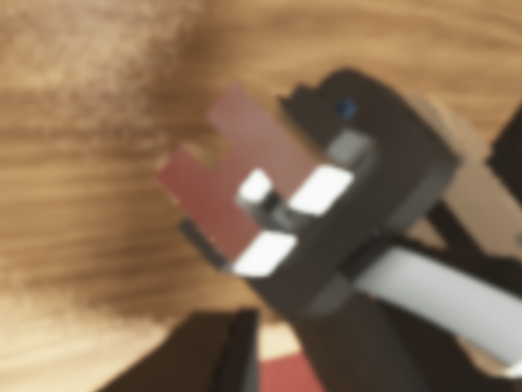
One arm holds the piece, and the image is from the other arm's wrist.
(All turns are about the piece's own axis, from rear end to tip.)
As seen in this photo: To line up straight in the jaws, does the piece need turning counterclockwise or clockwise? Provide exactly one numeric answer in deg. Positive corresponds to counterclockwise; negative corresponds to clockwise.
-6
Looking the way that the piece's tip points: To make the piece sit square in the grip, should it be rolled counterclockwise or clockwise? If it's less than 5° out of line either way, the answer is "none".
counterclockwise
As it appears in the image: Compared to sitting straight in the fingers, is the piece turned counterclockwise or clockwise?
counterclockwise
